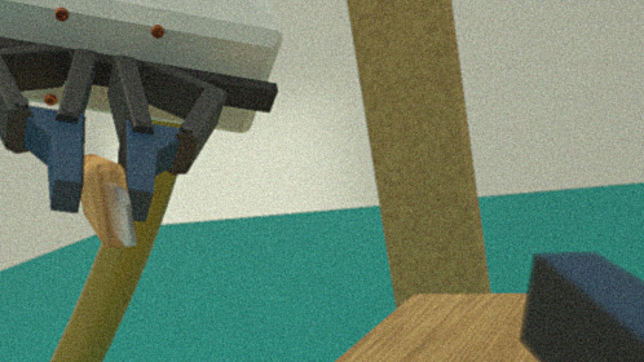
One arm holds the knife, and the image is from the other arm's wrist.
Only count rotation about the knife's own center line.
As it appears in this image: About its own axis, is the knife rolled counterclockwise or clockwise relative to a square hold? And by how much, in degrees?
Counterclockwise, 16°
